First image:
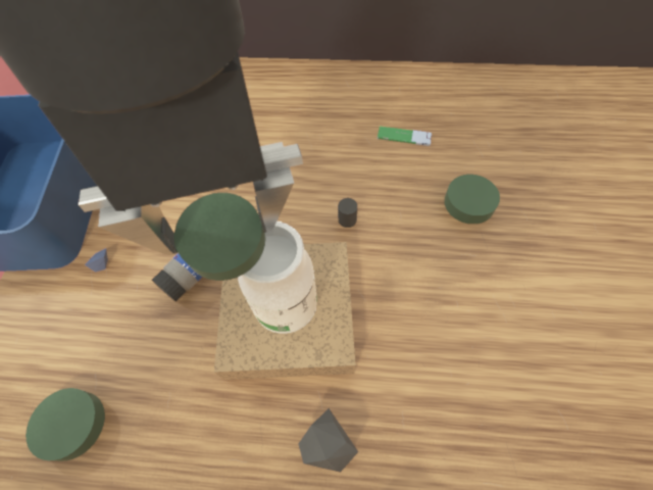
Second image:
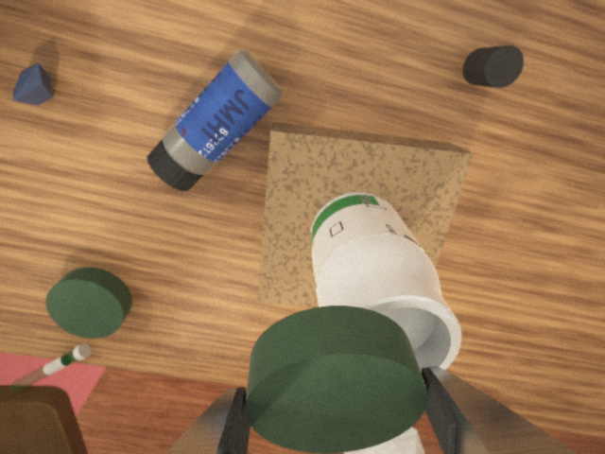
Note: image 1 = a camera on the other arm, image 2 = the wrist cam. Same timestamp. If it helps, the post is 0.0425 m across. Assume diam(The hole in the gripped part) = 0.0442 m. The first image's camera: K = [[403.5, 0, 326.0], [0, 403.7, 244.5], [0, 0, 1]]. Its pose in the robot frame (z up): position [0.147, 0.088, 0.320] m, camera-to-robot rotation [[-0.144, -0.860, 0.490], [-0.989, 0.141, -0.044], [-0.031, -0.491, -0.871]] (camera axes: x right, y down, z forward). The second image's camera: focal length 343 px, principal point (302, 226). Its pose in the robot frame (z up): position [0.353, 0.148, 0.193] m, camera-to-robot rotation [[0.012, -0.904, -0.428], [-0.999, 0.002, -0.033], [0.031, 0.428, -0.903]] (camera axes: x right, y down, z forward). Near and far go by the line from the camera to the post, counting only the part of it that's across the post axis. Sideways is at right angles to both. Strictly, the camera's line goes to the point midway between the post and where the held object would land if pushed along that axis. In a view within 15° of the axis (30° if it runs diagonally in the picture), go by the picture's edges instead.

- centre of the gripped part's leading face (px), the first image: (224, 241)
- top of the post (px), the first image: (268, 250)
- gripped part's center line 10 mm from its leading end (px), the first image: (220, 234)
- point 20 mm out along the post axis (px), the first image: (262, 232)
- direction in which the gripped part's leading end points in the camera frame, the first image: [0.00, 0.36, 0.93]
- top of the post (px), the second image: (398, 349)
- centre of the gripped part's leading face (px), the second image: (330, 361)
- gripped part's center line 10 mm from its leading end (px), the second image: (334, 392)
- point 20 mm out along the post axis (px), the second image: (418, 402)
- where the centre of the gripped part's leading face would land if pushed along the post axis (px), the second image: (327, 339)
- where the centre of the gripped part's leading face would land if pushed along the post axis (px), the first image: (228, 248)
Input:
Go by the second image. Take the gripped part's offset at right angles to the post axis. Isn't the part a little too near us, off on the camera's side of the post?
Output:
Yes
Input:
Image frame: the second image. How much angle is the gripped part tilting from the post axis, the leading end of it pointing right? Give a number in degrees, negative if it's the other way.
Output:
1.9
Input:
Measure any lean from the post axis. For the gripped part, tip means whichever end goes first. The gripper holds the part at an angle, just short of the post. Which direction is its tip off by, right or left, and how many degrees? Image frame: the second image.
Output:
Right, 1.9 degrees
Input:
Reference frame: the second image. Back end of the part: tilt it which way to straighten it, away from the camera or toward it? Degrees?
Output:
Toward the camera, 8.1°
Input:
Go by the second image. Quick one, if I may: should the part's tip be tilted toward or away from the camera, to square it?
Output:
Away
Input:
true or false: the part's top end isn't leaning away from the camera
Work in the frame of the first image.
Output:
true
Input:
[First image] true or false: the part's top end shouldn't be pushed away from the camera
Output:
false
